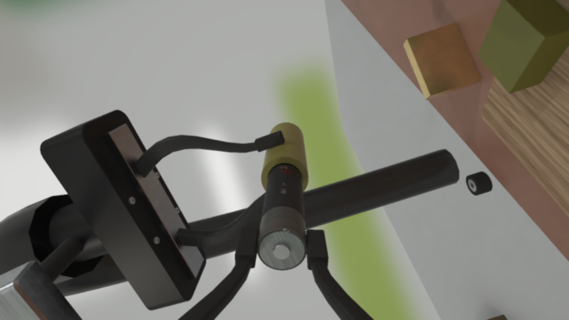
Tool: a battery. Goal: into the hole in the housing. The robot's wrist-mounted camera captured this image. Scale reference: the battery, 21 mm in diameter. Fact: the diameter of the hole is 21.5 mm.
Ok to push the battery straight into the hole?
Yes. It's lined up and straight, so push it straight in.
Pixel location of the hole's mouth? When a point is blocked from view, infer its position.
(284, 179)
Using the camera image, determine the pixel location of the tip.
(284, 179)
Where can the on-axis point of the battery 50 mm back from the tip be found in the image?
(282, 224)
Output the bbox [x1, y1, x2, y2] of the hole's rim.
[267, 162, 302, 194]
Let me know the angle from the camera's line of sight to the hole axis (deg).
25 degrees
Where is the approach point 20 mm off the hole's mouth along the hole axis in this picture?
(284, 194)
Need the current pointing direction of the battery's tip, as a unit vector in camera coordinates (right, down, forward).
[0.02, -0.36, 0.93]
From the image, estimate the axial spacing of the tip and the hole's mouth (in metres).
0.001 m
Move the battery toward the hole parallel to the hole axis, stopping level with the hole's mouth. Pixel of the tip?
(284, 179)
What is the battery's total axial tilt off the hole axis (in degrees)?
0 degrees
